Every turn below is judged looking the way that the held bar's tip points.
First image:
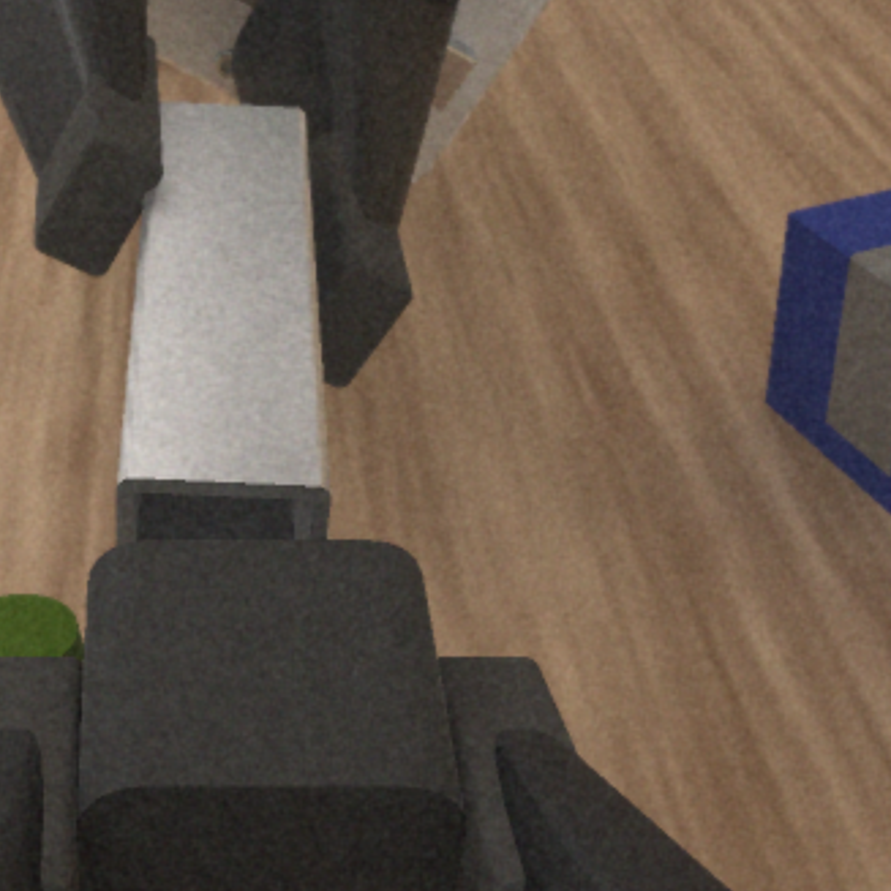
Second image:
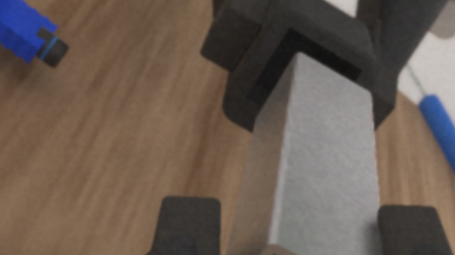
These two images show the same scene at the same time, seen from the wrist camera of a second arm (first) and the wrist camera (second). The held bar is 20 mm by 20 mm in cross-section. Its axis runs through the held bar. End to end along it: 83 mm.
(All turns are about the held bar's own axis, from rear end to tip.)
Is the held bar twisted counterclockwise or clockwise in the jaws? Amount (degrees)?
Clockwise, 27°
